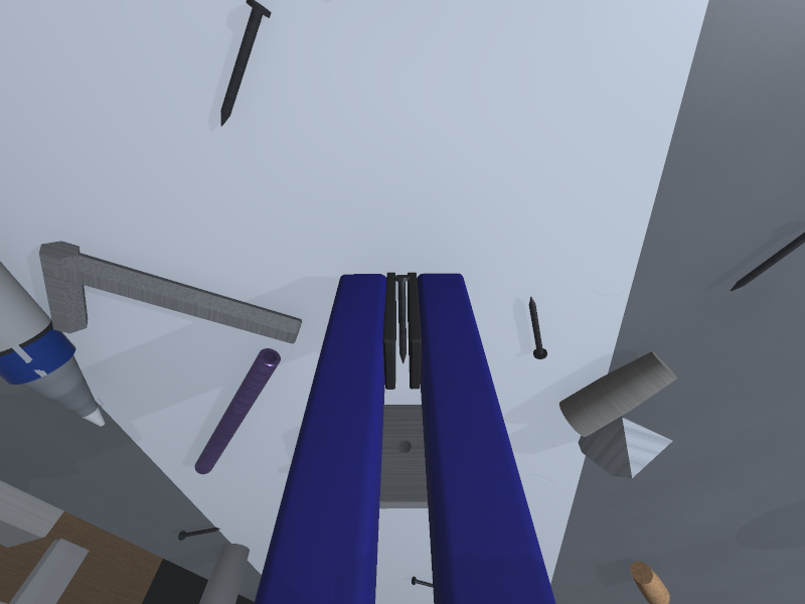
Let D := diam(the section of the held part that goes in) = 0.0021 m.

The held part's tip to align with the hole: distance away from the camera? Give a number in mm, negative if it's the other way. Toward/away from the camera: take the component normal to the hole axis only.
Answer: 0.2
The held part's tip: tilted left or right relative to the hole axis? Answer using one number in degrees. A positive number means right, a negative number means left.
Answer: 1
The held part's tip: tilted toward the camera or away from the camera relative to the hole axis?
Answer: toward
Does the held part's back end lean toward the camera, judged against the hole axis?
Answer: no
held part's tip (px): (403, 363)
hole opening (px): (404, 446)
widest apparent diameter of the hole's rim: 14 px
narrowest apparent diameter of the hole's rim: 12 px
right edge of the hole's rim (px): (411, 446)
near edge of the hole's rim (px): (404, 452)
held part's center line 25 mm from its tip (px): (401, 280)
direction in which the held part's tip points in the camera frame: [0.02, 0.96, 0.27]
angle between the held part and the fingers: 109°
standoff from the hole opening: 41.8 mm
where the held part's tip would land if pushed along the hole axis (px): (403, 447)
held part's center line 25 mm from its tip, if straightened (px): (402, 292)
